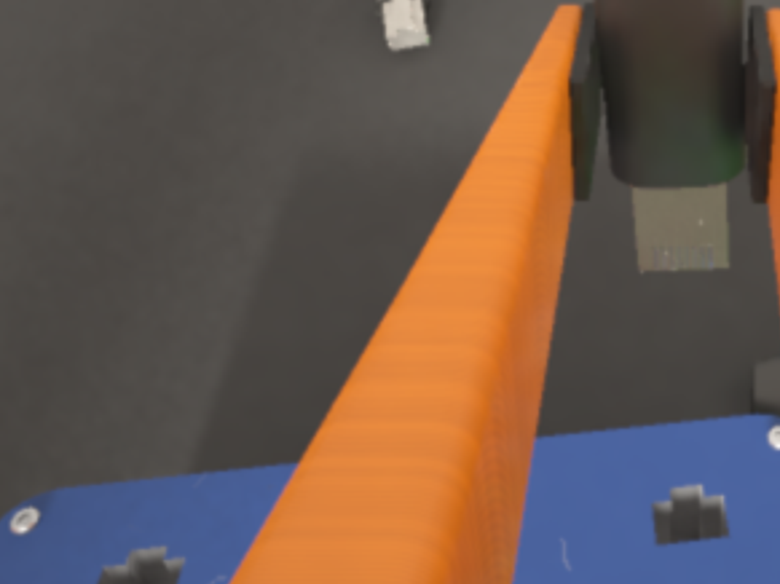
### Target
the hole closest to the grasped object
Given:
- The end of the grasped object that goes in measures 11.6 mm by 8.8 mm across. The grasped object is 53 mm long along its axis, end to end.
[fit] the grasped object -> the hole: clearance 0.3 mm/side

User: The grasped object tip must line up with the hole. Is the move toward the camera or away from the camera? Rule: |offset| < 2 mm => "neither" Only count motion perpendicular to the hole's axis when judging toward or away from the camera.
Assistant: toward

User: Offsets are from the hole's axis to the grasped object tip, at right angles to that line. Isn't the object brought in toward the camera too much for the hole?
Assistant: No

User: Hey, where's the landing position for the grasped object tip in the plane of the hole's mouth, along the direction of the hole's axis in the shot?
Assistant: (676, 504)

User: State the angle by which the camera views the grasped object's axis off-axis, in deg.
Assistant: 50

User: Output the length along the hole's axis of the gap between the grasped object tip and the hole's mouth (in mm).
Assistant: 60

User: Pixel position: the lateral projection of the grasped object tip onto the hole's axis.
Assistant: (701, 269)

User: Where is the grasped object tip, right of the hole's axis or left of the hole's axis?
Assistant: left

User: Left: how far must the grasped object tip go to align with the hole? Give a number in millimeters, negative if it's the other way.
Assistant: -2

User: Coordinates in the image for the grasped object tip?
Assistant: (683, 254)

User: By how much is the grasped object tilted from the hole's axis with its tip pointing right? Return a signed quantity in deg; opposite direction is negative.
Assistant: 4

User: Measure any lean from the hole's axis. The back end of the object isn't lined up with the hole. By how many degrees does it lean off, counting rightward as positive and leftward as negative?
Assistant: -4°

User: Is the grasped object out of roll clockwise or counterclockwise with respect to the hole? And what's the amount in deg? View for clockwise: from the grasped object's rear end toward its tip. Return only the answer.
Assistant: 7° clockwise

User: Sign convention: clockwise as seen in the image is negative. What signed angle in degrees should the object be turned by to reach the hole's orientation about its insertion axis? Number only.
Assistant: 7

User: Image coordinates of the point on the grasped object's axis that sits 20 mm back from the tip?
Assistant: (676, 126)

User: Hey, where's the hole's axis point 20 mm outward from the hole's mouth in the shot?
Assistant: (693, 449)

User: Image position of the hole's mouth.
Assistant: (690, 519)

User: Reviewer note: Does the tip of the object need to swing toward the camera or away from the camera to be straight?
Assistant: The tip needs to swing 7° away from the camera.

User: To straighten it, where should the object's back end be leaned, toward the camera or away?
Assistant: It should be leaned toward the camera.
